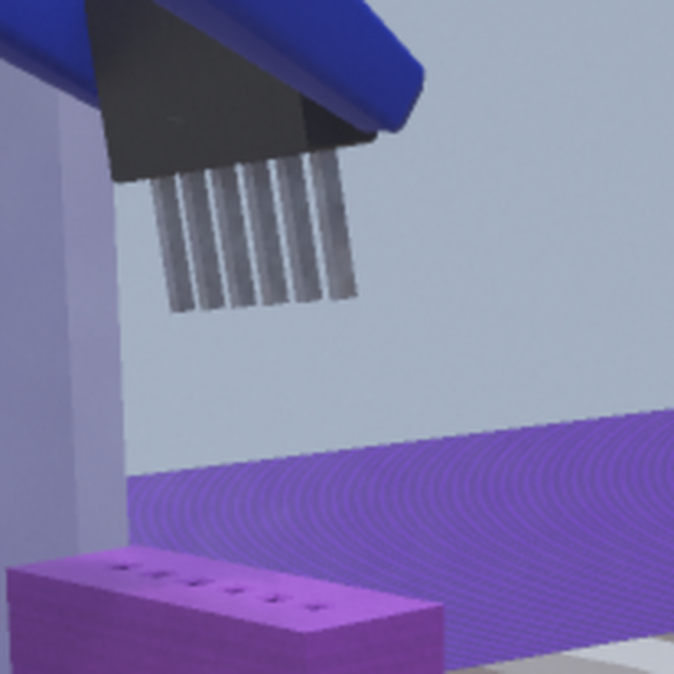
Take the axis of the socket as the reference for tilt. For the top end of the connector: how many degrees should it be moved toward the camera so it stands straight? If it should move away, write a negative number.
+3°

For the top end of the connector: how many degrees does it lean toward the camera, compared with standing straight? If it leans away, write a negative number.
-3°

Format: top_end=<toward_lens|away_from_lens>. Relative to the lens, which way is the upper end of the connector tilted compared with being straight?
top_end=away_from_lens

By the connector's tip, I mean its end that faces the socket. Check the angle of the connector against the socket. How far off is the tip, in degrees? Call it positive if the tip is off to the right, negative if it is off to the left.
+7°

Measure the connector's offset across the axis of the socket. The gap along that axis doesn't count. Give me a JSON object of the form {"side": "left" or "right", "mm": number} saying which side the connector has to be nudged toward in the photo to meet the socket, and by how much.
{"side": "left", "mm": 4}

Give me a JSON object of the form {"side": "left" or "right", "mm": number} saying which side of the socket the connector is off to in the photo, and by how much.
{"side": "right", "mm": 4}

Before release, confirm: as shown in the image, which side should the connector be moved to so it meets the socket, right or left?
Left

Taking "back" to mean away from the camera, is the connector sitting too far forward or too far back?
too far forward

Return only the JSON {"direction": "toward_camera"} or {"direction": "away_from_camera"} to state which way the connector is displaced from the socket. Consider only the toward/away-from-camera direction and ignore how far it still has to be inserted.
{"direction": "toward_camera"}
